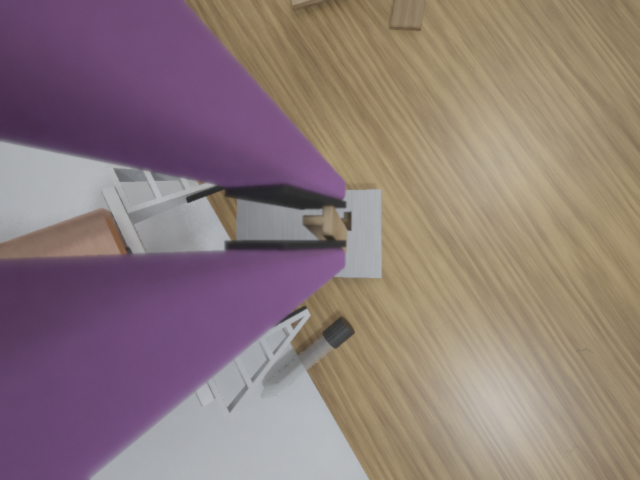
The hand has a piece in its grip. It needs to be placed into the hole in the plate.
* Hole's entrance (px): (341, 221)
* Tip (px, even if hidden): (336, 241)
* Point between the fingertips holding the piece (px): (323, 224)
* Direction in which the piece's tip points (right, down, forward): [0.18, 0.17, 0.97]
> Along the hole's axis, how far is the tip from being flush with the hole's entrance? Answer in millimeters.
Can't tell exactly when looking along the axis: about 28 to 48 mm. A look from the side would help.
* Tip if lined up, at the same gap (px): (327, 213)
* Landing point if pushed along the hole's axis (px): (348, 243)
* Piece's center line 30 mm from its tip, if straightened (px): (321, 239)
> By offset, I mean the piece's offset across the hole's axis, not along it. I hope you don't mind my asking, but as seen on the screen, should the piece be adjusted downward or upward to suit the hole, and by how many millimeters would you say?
Upward, 11.3 mm
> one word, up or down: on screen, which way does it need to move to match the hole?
up
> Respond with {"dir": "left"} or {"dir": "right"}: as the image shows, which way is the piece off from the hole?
{"dir": "right"}
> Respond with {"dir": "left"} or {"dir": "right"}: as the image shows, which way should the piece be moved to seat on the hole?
{"dir": "left"}
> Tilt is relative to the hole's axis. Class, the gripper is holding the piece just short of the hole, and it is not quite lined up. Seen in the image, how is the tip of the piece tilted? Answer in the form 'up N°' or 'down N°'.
down 8.1°
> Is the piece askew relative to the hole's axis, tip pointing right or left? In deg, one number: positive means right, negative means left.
-0.7
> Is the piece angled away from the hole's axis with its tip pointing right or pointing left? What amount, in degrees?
Left, 0.7 degrees
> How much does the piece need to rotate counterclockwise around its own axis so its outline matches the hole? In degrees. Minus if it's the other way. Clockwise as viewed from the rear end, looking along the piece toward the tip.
0.0
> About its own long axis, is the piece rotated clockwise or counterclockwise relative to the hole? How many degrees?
0.0 degrees
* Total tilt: 8.2 degrees
